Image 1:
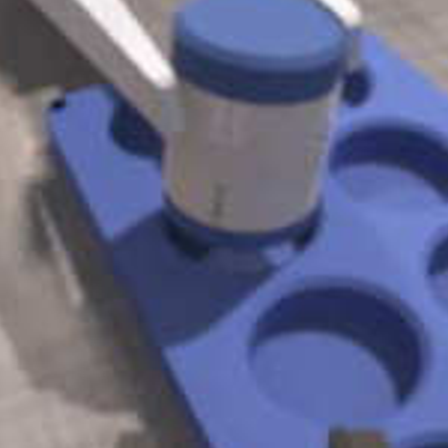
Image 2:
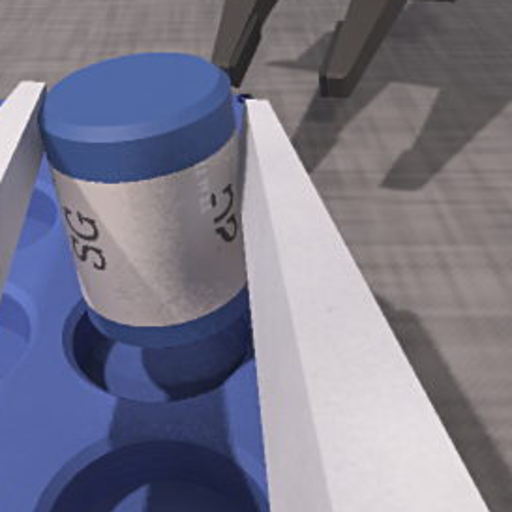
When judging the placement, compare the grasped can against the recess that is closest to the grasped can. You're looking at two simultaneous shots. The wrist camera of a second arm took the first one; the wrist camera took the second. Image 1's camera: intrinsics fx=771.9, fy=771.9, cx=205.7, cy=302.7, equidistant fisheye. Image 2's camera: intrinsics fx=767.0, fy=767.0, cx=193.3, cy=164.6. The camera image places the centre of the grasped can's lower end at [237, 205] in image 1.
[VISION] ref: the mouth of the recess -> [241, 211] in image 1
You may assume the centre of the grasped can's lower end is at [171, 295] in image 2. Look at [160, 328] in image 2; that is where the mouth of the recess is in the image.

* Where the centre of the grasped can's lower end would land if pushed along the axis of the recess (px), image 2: [172, 316]
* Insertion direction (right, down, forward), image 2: [0.01, 0.87, 0.49]
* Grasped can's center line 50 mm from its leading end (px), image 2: [132, 92]
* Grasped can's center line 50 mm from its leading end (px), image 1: [261, 25]
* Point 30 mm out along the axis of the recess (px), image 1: [239, 117]
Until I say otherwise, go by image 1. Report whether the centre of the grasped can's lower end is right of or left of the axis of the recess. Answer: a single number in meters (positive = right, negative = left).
-0.0008
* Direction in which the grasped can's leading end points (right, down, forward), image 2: [0.14, 0.86, 0.49]
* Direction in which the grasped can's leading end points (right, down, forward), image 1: [-0.07, 0.69, 0.72]
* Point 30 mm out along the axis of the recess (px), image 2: [156, 215]
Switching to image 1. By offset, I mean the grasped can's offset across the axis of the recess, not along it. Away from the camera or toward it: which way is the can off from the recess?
toward
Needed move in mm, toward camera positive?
-4.5 mm
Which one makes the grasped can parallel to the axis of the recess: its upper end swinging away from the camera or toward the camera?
Toward
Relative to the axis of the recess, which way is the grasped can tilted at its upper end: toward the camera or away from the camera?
Away
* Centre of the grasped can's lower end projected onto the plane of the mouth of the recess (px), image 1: [238, 223]
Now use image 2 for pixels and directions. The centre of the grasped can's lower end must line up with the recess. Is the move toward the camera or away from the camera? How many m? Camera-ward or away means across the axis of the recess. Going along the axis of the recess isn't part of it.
Toward, 0.0037 m
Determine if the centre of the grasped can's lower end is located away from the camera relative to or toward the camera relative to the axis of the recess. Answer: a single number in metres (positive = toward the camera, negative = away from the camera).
-0.0037
